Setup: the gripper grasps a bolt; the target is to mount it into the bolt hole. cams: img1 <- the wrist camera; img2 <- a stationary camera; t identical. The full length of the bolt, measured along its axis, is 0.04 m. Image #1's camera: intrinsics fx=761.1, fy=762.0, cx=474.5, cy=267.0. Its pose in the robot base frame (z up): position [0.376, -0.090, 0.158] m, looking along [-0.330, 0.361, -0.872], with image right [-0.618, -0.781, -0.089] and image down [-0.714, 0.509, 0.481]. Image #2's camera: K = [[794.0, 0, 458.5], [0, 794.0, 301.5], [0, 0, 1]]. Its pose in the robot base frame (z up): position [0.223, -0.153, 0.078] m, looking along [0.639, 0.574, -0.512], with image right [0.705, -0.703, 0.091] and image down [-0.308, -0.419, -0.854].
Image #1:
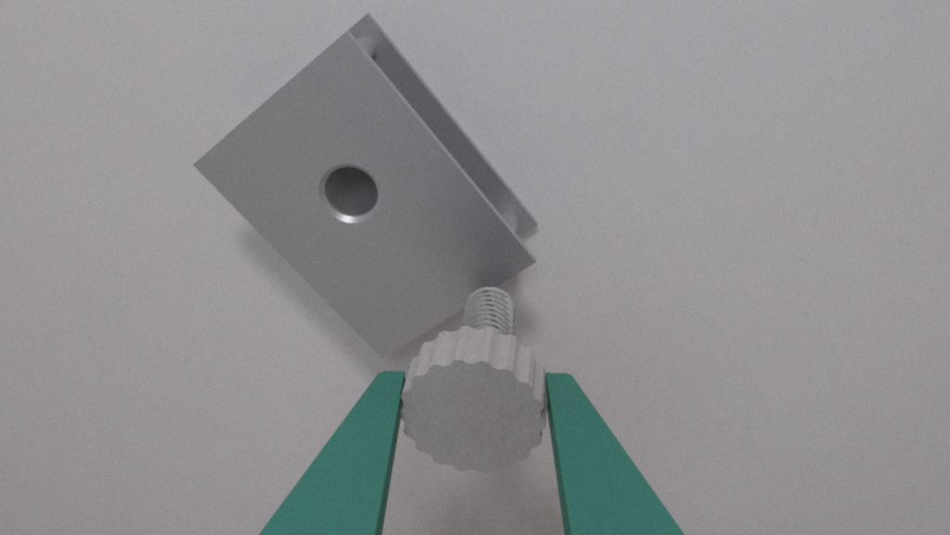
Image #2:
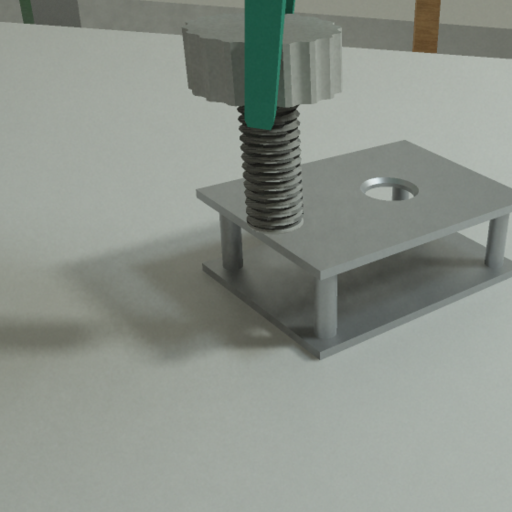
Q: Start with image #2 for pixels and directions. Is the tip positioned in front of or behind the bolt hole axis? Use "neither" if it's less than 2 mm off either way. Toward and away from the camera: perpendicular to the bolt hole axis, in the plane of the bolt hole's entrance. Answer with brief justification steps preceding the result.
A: Image #2: tip at (275, 223), bolt hole at (389, 188)
Image #1: tip at (490, 306), bolt hole at (350, 194)
Let g be the gap along the axis, d the offset away from image #2's camera, and s the offset to the right in image #2
s ≈ -25.8 mm
In image #2 it looks -8.7 mm out along the axis: 0.92 g + 0.39 d + 0.03 s = -8.7
In image #1 it looks 41.8 mm across the axis (right is positive): -0.85 d - 0.53 s = 41.8
Solving: g = 5.4 mm, d = -33.1 mm
Answer: In front
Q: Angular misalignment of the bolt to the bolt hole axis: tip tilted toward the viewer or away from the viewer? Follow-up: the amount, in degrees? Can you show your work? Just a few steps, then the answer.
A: Tip at (275, 223)
10 mm back along its center line: (272, 178)
If it were straight, that would be at (274, 178)
The difference has a component of 0.5 px away from the viewer
At about 1.95 px/mm, that's 0.5 / 1.95 = 0.3 mm
Its rear end leans asin(0.3 / 10) = 2° that way, so its tip points toward the viewer
Answer: 2° toward
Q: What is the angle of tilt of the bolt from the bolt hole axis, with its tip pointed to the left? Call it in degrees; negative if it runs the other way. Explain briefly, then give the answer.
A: Tip at (275, 223)
10 mm back along its center line: (272, 178)
If it were straight, that would be at (274, 178)
The difference has a component of 1.5 px to the left
At about 5.04 px/mm, that's 1.5 / 5.04 = 0.3 mm
Its rear end leans asin(0.3 / 10) = 2° that way, so its tip points to the right
Answer: -2
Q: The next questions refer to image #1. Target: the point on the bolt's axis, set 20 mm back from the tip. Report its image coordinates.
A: (482, 357)
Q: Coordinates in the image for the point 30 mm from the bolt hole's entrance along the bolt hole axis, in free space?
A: (314, 254)
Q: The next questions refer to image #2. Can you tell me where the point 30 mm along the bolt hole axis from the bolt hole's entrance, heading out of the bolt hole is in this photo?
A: (395, 69)
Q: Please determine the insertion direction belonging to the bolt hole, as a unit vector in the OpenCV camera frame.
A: [-0.09, 0.85, 0.51]
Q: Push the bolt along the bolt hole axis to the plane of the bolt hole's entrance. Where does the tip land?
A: (276, 246)
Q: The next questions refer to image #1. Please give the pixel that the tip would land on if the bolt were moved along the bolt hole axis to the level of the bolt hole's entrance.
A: (492, 294)
